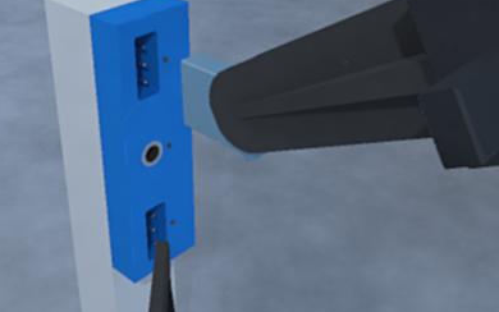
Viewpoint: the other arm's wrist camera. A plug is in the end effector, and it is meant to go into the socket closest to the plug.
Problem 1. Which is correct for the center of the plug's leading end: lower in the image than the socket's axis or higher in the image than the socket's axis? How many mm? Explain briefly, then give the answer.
Leading end at (193, 88), socket at (147, 66)
Gap along the axis ≈ 21.8 mm
Pushed straight in, it lands at (144, 67)
Its miss has a component of 2.6 px down in the image
Scale that way ≈ 3.19 px/mm
Offset = 2.6 / 3.19 = 0.8 mm
Final answer: lower, 0.8 mm
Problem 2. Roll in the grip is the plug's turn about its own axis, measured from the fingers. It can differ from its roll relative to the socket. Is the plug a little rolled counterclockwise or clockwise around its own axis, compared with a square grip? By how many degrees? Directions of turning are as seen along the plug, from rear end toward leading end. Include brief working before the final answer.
Across its leading end, its midline runs from (191, 55) to (194, 120)
Square in the fingers, that would run from (191, 55) to (194, 120)
So it's rolled about 0°
Final answer: 0 deg
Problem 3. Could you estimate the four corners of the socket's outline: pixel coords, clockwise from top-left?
(134, 38), (156, 30), (159, 92), (138, 101)
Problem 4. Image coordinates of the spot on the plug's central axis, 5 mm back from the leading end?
(204, 94)
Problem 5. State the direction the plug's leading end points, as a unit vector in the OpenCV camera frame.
[-0.68, -0.28, 0.67]
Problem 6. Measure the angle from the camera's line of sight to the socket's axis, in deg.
45 deg
